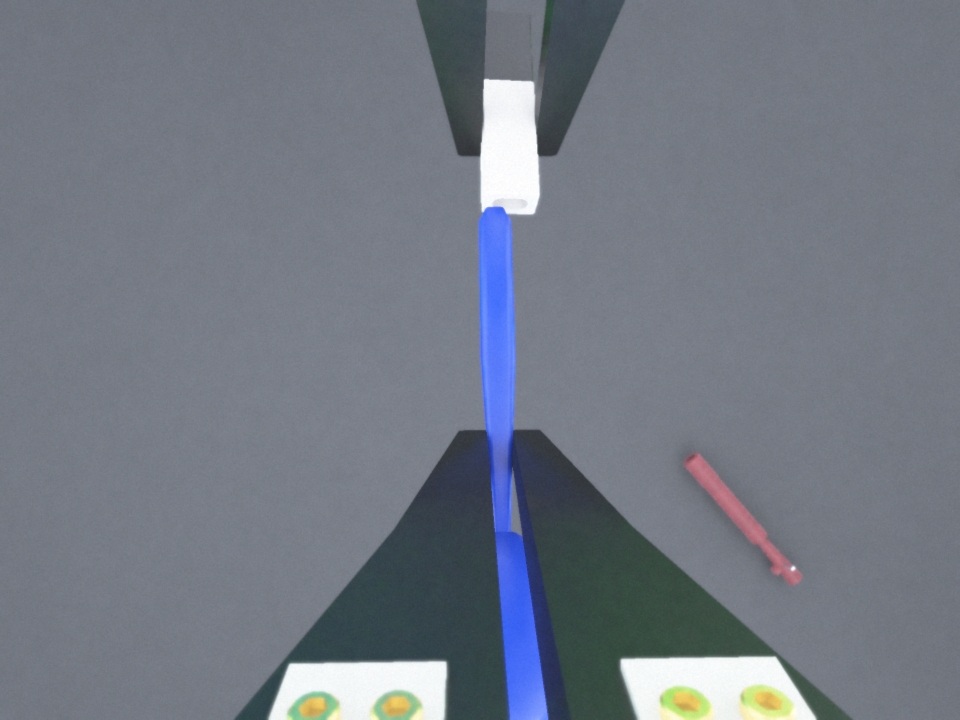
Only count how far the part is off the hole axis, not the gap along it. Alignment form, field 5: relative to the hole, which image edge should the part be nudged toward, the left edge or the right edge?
Right edge
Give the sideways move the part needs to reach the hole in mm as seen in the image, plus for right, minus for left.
+4 mm
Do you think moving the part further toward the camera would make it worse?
No
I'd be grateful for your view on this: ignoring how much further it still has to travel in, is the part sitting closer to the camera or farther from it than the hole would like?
farther
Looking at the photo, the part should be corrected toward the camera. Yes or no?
Yes
